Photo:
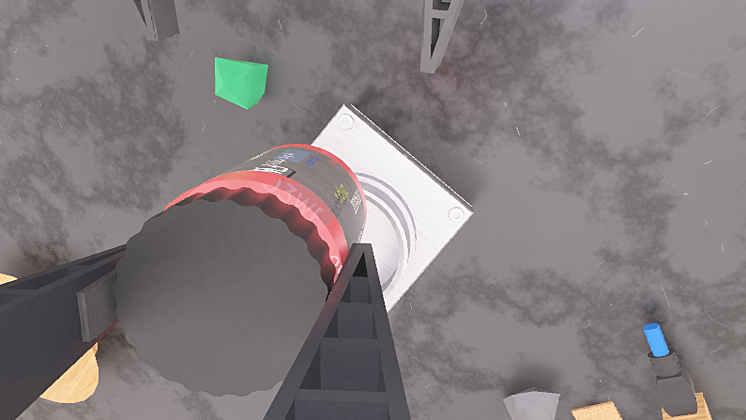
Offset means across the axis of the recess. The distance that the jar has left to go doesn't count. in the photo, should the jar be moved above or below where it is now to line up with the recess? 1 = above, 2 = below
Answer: 2
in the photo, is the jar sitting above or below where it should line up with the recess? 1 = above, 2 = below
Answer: 1
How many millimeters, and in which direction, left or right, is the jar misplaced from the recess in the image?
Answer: 7 mm, left
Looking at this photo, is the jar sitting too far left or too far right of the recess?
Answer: It's sitting too far left.
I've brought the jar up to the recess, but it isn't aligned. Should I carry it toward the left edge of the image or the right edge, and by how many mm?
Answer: The right edge, 7 mm
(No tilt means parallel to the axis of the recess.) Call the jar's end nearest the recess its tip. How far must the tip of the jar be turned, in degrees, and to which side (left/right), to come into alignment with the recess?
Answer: 2 degrees, right
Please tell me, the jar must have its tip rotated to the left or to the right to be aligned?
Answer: To the right.
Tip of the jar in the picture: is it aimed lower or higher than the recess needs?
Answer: higher
